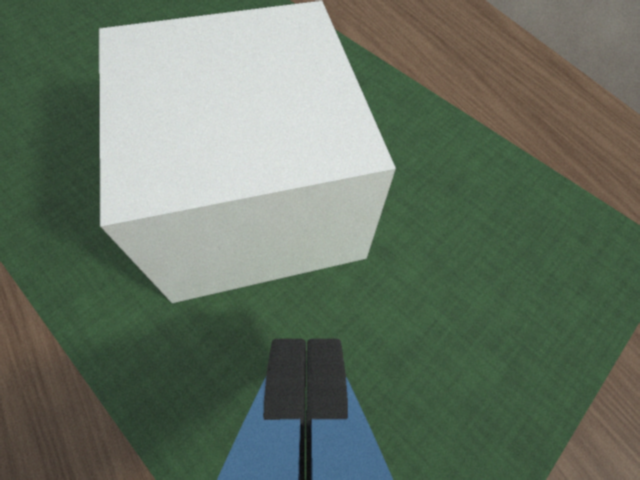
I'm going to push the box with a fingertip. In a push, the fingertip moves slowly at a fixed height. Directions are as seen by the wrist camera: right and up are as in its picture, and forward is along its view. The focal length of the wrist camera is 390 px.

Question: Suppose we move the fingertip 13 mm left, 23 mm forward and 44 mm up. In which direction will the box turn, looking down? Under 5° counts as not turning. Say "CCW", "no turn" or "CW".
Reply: no turn

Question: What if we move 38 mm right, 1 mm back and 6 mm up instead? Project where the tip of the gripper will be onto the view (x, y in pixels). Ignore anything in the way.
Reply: (436, 349)
